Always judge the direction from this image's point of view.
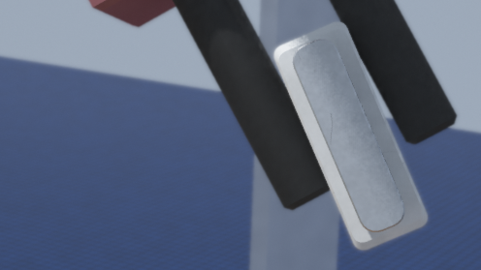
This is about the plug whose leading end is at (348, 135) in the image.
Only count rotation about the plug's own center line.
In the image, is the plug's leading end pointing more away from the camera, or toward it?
Toward

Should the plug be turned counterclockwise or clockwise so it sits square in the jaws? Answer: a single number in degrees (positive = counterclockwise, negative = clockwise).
5

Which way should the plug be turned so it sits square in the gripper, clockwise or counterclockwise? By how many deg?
5 degrees counterclockwise
